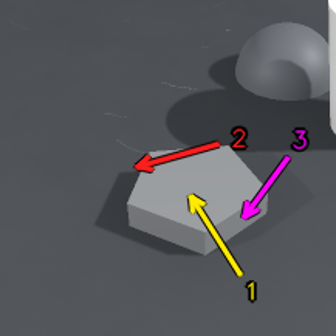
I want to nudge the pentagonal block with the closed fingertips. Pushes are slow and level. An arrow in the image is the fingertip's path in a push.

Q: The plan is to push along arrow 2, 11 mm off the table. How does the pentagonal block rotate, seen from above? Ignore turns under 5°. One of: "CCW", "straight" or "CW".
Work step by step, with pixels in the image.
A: The push goes from (217, 144) to (137, 166).
In the image, it goes mostly left.
The center of mass is at (196, 194). Projected to the push's height, it's at (196, 189).
The push's line passes above the center of mass.
Pushing left, above the center of mass, turns it counterclockwise.
Answer: CCW
